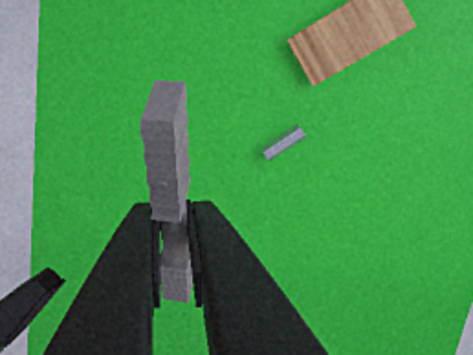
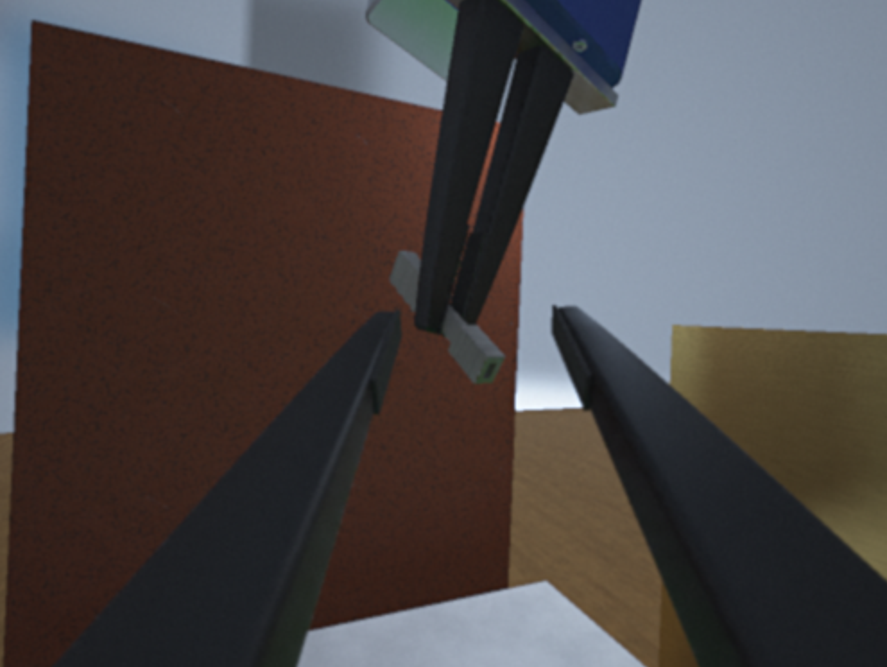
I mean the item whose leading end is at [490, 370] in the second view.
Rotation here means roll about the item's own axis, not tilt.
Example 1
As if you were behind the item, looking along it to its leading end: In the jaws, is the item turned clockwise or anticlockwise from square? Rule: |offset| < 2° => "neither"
clockwise

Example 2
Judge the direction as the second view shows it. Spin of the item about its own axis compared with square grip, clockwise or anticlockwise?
anticlockwise

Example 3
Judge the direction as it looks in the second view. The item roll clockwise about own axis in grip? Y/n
no
